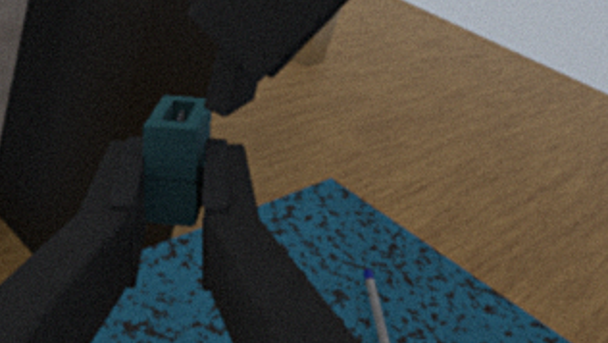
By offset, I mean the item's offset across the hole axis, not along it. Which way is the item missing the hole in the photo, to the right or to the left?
It's missing it to the right.
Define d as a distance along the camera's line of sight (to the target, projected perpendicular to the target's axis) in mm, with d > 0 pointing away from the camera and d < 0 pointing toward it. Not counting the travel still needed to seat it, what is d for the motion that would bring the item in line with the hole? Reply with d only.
27.8
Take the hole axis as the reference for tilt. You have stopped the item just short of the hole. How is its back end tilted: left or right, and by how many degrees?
Right, 12°
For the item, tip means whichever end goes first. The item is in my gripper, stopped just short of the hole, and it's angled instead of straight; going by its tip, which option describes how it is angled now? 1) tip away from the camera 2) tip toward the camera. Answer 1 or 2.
1
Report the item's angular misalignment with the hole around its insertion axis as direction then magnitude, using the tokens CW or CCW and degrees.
CW 18
